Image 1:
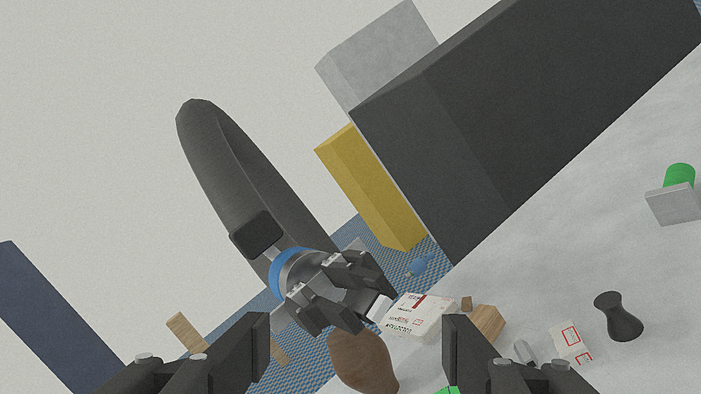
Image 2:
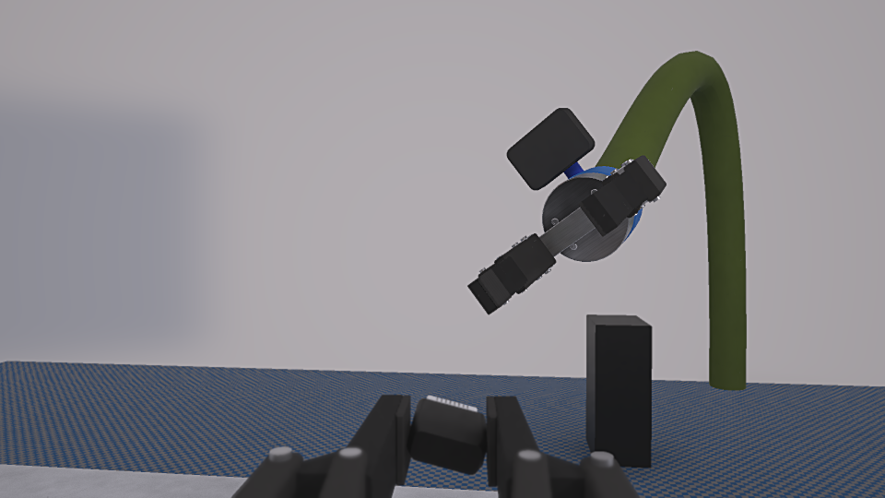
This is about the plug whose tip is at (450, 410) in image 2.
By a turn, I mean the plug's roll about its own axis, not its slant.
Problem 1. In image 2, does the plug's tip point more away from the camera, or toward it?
Away
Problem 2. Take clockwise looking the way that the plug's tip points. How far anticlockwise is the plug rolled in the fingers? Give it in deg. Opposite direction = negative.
-14
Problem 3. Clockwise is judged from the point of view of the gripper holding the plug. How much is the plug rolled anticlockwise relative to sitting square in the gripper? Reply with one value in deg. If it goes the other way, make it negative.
-14
